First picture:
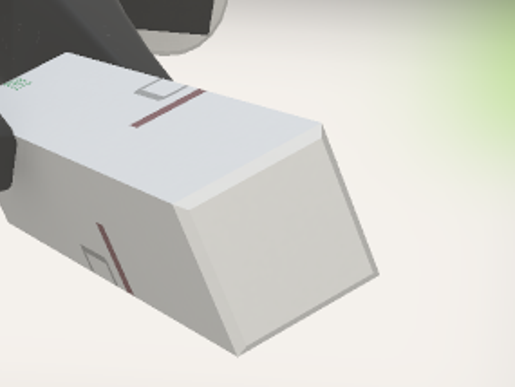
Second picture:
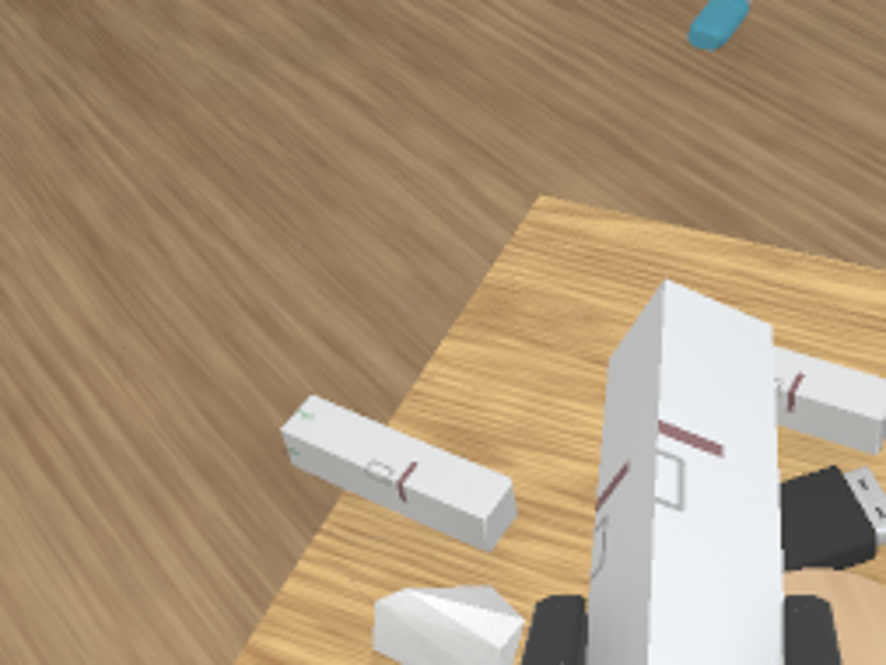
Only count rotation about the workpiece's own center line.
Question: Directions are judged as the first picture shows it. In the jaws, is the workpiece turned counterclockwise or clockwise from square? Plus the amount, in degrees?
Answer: 30° counterclockwise
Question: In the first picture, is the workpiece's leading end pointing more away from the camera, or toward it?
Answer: Toward
